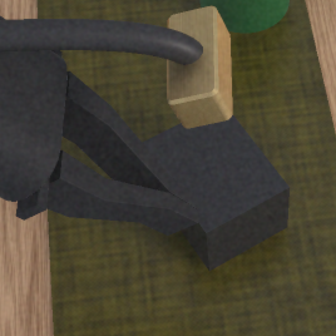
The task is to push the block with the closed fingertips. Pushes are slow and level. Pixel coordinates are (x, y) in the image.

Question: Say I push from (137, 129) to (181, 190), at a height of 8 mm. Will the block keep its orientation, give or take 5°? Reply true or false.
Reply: false
